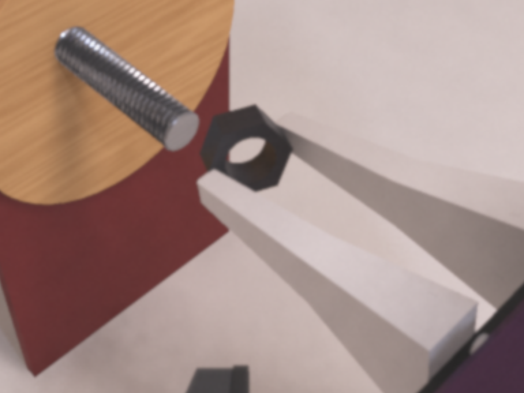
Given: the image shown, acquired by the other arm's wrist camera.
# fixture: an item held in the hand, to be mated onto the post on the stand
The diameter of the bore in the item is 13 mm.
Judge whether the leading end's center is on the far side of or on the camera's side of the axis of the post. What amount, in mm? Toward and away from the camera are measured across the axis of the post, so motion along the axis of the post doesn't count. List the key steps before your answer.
Leading end at (240, 140), post at (182, 132)
Gap along the axis ≈ 12.1 mm
Pushed straight on, it lands at (208, 116)
Its miss has a component of 10.8 px away from the camera
Scale that way ≈ 2.06 px/mm
Offset = 10.8 / 2.06 = 5.2 mm
Answer: Far side, 5.2 mm
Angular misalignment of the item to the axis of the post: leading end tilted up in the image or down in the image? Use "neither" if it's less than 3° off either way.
Up
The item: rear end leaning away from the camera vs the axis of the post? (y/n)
No
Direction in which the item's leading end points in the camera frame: [-0.27, -0.53, 0.81]
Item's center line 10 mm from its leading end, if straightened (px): (268, 161)
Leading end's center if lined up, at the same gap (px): (214, 157)
